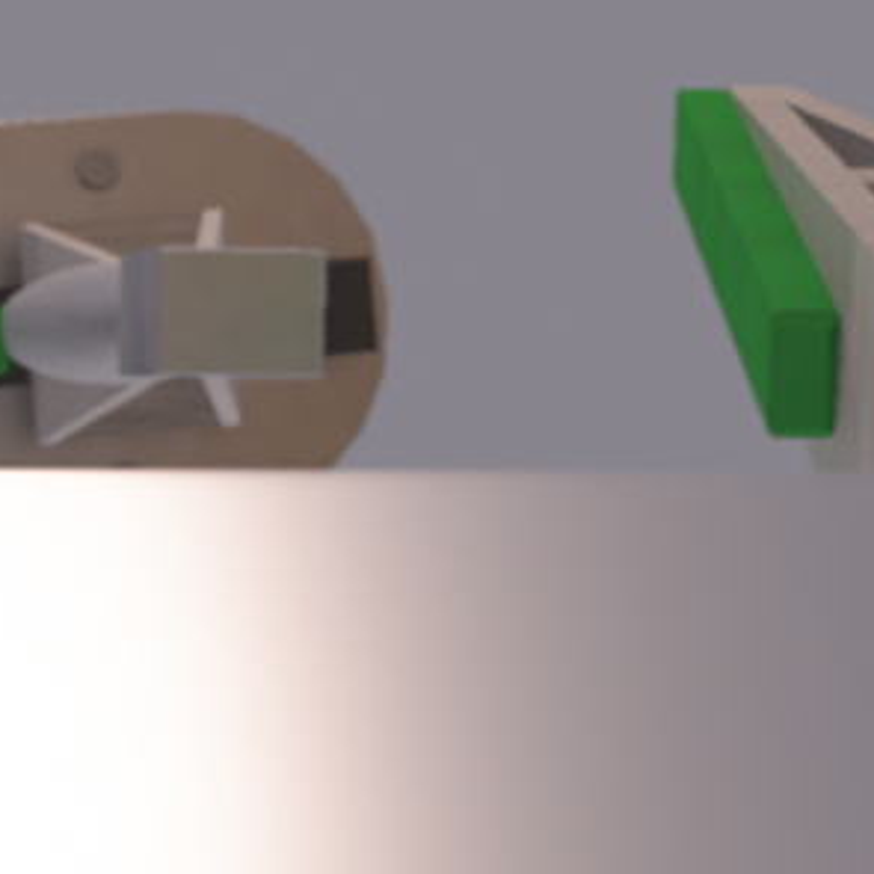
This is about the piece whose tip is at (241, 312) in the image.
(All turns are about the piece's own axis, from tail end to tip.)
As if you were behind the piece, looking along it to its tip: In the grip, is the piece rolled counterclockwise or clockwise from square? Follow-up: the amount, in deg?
Counterclockwise, 6°
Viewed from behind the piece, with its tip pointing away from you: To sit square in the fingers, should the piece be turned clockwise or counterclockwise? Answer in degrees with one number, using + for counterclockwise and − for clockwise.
-6
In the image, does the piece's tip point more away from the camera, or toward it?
Toward
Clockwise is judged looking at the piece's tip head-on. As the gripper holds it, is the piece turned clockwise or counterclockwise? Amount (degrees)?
Clockwise, 6°
